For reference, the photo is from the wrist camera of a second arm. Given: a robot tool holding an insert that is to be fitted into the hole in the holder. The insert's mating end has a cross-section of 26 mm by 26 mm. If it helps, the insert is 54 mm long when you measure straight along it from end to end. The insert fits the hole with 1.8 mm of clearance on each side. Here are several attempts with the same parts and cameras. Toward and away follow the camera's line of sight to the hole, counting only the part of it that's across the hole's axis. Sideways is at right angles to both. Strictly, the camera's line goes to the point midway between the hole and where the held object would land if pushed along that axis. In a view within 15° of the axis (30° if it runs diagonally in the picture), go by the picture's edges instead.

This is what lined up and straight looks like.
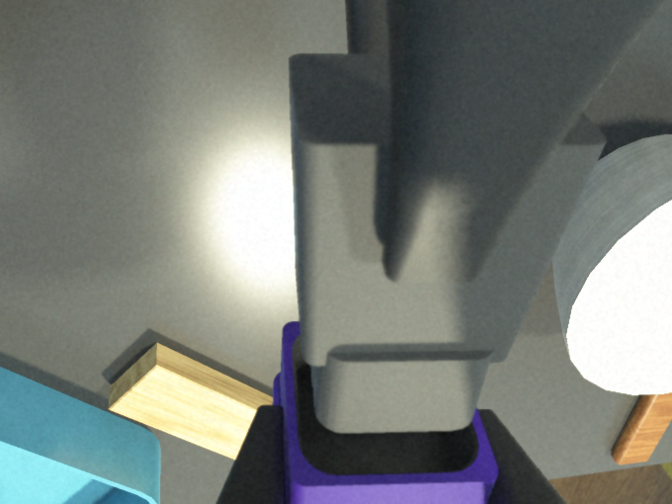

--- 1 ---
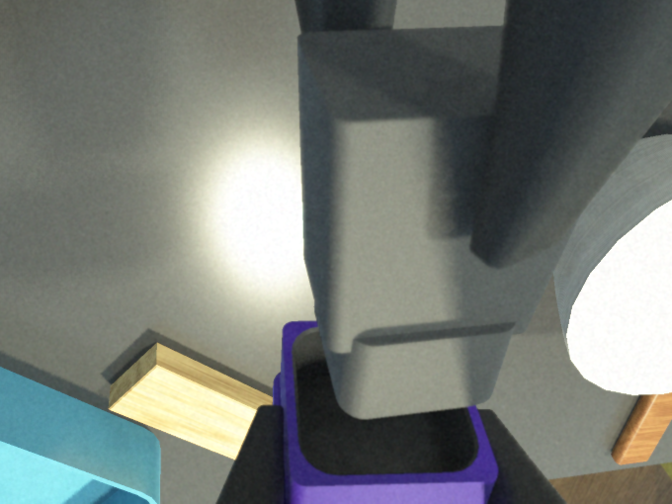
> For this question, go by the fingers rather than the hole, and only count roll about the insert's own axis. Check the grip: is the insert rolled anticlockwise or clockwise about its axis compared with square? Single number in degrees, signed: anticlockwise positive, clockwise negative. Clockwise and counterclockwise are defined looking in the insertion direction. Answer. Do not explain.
-20
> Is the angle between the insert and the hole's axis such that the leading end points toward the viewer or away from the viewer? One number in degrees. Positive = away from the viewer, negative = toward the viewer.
1
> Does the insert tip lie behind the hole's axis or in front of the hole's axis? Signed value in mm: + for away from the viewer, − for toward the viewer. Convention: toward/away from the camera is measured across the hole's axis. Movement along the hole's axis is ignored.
1.4
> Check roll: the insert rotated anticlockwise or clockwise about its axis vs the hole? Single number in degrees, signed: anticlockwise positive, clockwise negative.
6

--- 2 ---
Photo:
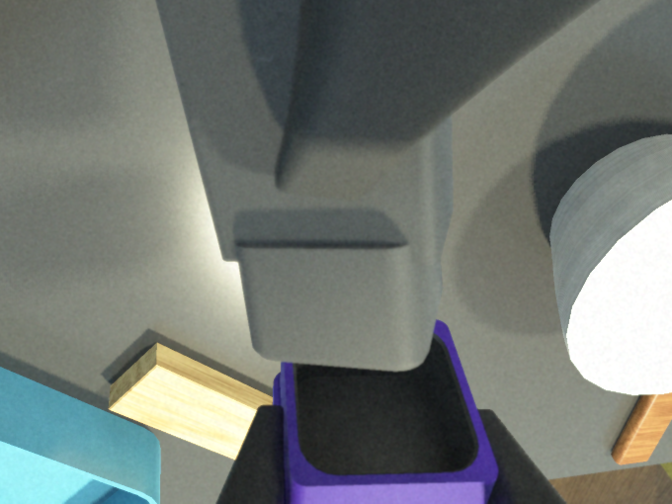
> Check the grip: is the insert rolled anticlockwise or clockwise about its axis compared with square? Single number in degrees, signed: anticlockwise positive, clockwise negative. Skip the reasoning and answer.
-15
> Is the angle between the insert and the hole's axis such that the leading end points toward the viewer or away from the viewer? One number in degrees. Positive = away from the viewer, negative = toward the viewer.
-16
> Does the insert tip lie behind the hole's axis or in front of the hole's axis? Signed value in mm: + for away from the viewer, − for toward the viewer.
-5.7
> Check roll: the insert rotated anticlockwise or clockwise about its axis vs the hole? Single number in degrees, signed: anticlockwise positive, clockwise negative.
-22

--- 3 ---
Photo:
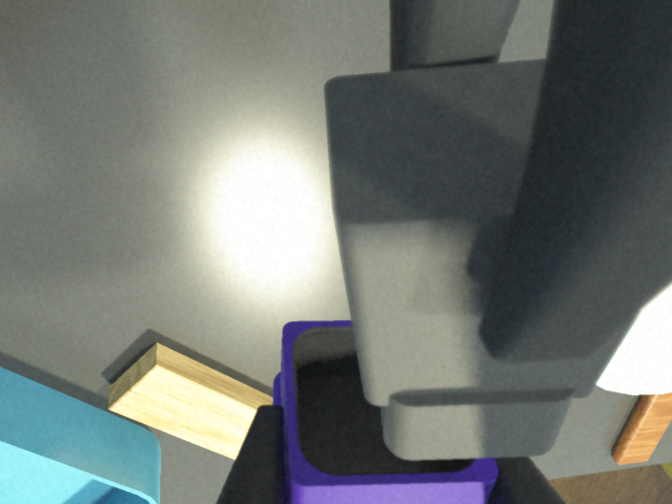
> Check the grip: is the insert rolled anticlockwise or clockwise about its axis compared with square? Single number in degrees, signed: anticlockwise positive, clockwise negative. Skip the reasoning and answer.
-10
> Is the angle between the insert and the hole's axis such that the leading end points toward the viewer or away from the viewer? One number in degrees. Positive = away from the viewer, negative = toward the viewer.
11
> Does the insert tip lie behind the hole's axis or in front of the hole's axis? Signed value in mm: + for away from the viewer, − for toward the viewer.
-1.1
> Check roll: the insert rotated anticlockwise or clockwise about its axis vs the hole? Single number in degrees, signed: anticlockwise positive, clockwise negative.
-4

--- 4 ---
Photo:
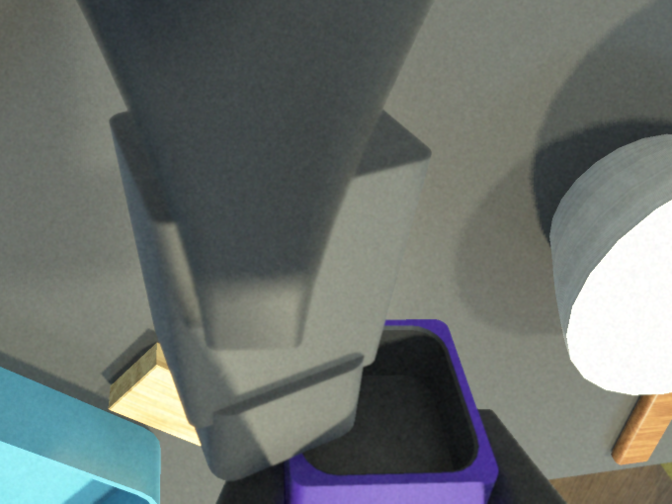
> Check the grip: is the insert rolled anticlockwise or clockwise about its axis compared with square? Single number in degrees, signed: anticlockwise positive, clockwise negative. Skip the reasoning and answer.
22
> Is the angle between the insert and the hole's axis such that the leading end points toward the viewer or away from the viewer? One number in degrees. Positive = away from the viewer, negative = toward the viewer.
1
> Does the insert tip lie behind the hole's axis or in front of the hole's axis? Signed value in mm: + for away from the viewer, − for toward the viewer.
-5.5
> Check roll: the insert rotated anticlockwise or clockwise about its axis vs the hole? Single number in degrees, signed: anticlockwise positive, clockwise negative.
22

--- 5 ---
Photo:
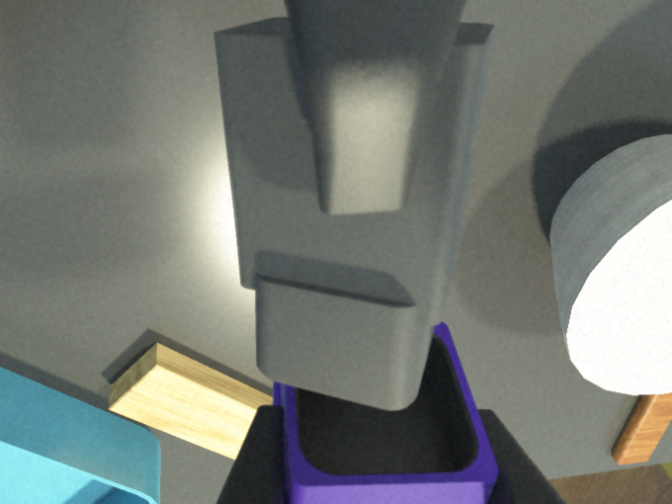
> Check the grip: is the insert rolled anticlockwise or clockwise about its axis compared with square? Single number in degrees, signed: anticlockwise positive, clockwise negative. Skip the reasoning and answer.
-24
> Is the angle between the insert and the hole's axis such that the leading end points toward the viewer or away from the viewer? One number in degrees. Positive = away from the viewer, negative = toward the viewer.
-14
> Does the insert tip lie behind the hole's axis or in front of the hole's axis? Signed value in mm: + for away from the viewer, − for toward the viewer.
-2.2
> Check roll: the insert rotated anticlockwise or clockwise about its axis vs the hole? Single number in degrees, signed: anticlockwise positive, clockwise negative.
-24

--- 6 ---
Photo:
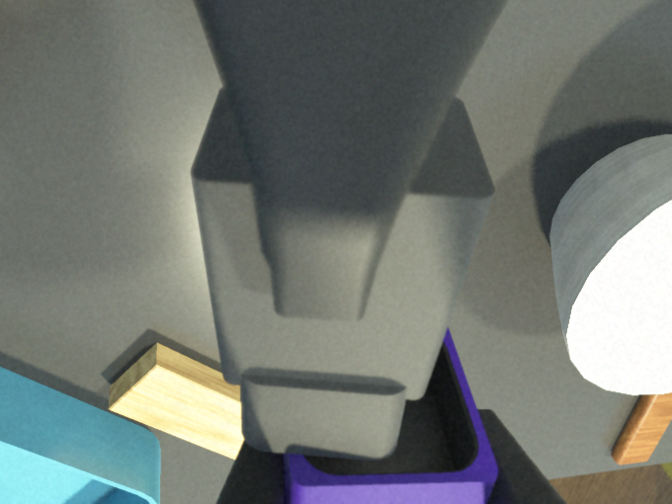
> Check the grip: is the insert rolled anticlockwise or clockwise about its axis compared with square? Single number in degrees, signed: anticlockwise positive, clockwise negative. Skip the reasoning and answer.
0
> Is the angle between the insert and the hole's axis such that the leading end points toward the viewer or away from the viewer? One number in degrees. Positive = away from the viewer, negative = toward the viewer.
1
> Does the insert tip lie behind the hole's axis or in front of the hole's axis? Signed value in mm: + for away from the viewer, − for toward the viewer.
-3.1
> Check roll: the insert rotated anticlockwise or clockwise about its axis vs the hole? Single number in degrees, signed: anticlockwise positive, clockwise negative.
-7
